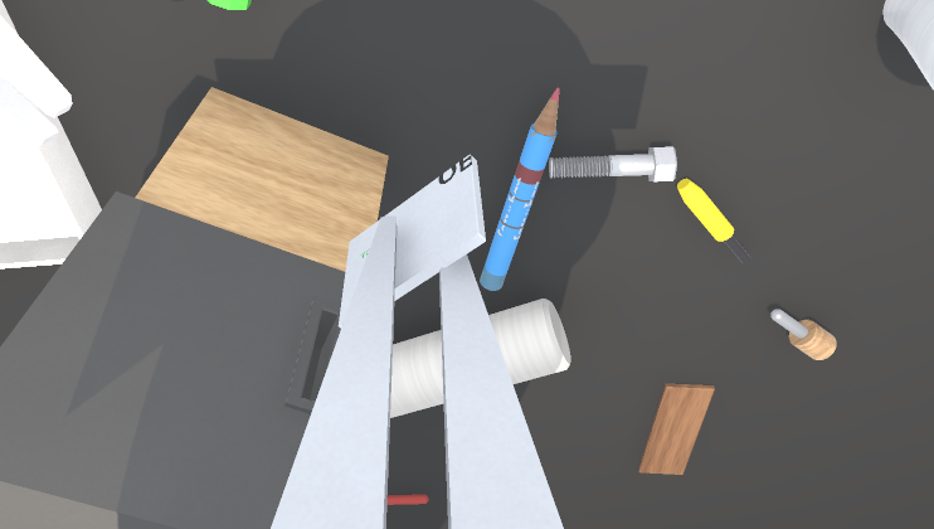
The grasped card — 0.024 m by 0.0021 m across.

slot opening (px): [321, 352]
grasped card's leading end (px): [347, 284]
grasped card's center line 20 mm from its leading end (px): [425, 230]
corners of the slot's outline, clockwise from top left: [323, 308], [338, 313], [319, 401], [302, 396]
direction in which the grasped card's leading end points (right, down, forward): [-0.75, 0.53, 0.40]
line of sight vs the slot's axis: 44°
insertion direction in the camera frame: [-0.39, 0.74, 0.55]
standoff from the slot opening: 22.9 mm
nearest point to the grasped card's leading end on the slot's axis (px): [357, 277]
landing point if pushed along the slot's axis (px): [311, 359]

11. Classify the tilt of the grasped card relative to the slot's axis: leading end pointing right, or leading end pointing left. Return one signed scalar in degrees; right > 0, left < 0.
-25

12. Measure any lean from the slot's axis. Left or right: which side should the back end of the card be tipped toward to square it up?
Left

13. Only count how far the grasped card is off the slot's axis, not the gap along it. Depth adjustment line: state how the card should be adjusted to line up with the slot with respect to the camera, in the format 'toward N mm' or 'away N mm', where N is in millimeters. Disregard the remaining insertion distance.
away 3.2 mm

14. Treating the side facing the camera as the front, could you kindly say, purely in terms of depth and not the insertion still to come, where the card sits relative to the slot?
In front of it

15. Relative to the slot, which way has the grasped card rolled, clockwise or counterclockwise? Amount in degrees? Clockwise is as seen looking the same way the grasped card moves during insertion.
3° counterclockwise

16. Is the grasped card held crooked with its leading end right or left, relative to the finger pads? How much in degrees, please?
48° left
